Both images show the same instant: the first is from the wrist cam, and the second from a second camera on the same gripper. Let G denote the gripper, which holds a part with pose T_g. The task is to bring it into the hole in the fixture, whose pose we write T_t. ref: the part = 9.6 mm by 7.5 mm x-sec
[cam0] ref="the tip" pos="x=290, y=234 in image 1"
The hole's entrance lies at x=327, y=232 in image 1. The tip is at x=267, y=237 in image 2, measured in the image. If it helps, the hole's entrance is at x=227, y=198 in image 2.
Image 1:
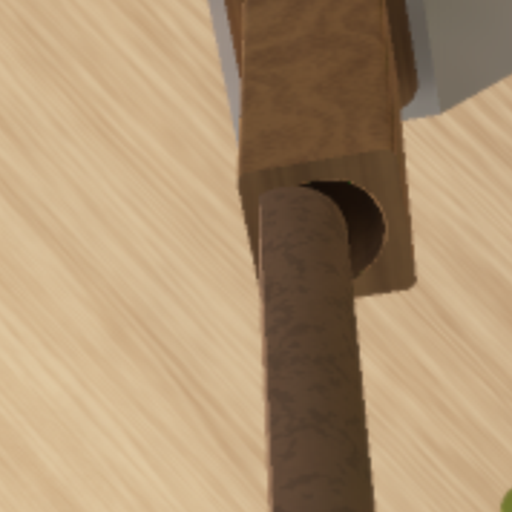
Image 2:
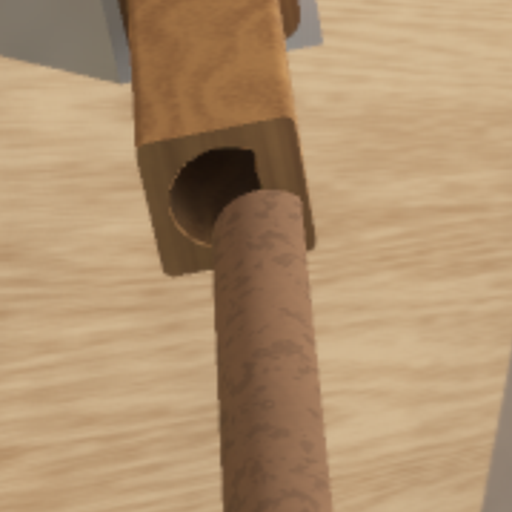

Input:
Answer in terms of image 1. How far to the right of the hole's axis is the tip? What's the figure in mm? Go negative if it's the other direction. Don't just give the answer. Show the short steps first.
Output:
Tip at x=290, y=234, hole at x=327, y=232
Gap along the axis ≈ 3.6 mm
Pushed straight in, it lands at x=290, y=214
Its miss has a component of 36.7 px to the left
Scale that way ≈ 11.6 px/mm
Offset = 36.7 / 11.6 = 3.2 mm
Answer: -3.2
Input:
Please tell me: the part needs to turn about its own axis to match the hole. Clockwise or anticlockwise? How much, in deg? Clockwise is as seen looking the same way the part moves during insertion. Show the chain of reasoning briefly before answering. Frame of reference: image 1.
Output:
Across its tip, its midline runs from x=246, y=234 to x=335, y=233
Matched to the hole, that would run from x=247, y=242 to x=334, y=226
So it's rolled about 11° clockwise
Answer: 11 degrees anticlockwise
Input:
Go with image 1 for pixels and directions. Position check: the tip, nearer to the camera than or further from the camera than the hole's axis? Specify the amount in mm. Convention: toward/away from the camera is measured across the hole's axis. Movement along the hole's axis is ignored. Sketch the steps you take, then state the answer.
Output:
Image 1: tip at x=290, y=234, hole at x=327, y=232
Image 2: tip at x=267, y=237, hole at x=227, y=198
Let g be the gap along the axis, d the offset away from image 1's camera, and s the offset to the right in image 1
s ≈ -3.2 mm
In image 1 it looks 0.1 mm out along the axis: 0.47 g + 0.89 d + 0.01 s = 0.1
In image 2 it looks 3.6 mm out along the axis: 0.54 g - 0.84 d - 0.06 s = 3.6
Solving: g = 3.6 mm, d = -1.7 mm
Answer: 1.7 mm nearer
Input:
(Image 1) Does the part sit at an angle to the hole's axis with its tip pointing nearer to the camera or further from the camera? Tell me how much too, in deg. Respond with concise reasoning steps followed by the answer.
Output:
If it were straight, the part would be seen about 28° from end-on
It's seen about 30° from end-on
Its rear end leans 30 - 28 = 2° further from the camera, so its tip points nearer to the camera
Answer: 2 degrees nearer
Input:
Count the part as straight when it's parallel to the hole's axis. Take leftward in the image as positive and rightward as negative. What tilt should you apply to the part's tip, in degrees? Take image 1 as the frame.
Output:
-2°
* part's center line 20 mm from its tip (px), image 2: x=277, y=368
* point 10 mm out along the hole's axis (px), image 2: x=234, y=264
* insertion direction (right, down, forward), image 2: [-0.02, -0.66, 0.75]
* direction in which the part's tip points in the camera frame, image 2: [0.01, -0.62, 0.78]
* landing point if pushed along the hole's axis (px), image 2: x=264, y=214
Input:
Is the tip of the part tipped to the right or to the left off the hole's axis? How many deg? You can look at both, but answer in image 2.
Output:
1 degree right
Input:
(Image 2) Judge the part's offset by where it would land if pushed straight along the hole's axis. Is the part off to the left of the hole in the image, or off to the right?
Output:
It's off to the right.
